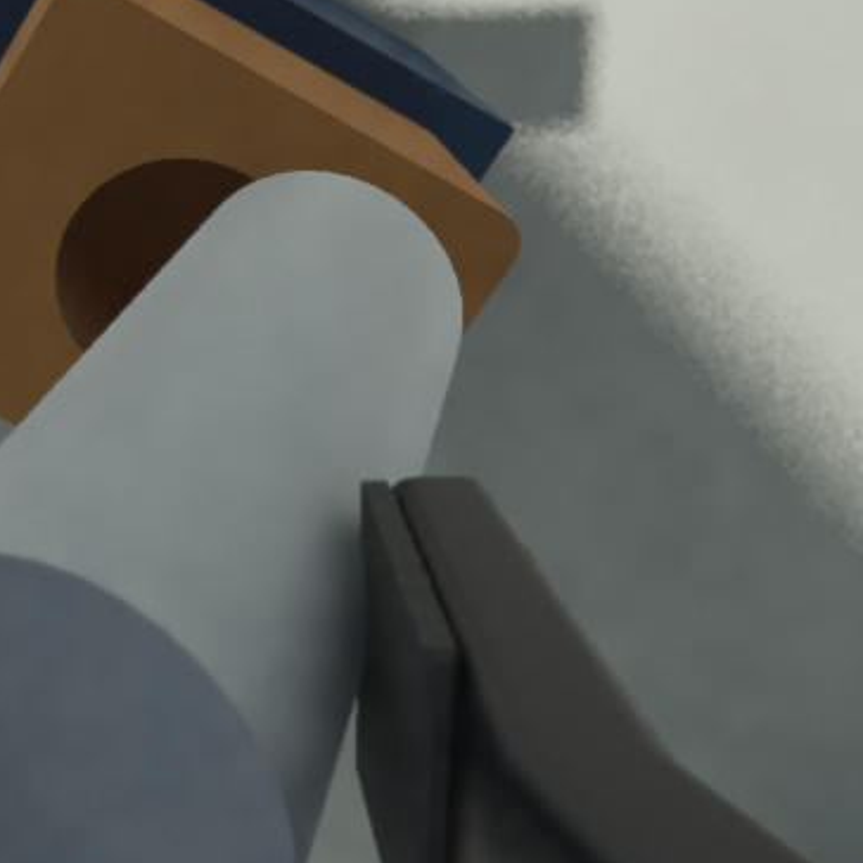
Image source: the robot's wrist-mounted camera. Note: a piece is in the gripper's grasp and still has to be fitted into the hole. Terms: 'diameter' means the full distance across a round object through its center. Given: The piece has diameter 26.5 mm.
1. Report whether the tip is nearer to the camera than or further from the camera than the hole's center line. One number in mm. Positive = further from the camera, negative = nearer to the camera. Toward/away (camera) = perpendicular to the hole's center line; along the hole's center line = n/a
-0.5

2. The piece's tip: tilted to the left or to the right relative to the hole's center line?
Right
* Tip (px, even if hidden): (322,296)
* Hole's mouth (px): (181,279)
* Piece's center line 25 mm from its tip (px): (256,413)
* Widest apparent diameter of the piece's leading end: 253 px
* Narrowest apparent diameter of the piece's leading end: 216 px
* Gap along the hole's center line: 14.3 mm
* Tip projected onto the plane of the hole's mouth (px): (300,244)
